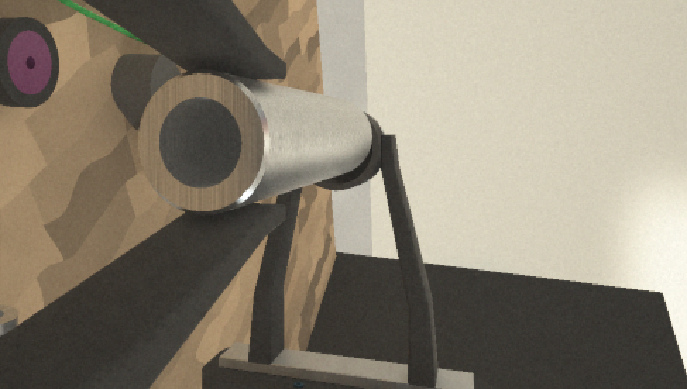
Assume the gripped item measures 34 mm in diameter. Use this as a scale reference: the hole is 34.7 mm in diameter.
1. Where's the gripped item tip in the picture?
[333, 136]
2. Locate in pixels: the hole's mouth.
[335, 147]
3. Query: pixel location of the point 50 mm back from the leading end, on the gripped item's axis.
[302, 138]
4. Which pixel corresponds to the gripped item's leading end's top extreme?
[333, 98]
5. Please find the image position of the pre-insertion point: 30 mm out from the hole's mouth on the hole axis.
[321, 148]
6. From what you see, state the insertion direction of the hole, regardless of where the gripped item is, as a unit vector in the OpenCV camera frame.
[0.35, -0.02, 0.93]
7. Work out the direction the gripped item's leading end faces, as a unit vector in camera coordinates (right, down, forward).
[0.37, -0.04, 0.93]
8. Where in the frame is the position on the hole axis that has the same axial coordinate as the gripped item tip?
[326, 148]
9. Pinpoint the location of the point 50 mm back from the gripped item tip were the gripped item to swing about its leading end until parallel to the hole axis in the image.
[304, 135]
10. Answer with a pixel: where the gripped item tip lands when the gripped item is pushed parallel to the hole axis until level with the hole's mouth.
[342, 137]
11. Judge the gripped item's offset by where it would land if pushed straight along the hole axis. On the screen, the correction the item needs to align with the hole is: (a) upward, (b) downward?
(b) downward
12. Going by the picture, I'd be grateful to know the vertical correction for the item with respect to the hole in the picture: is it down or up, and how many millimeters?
Down, 5 mm
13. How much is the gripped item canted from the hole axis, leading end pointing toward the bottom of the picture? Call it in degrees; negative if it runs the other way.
-1
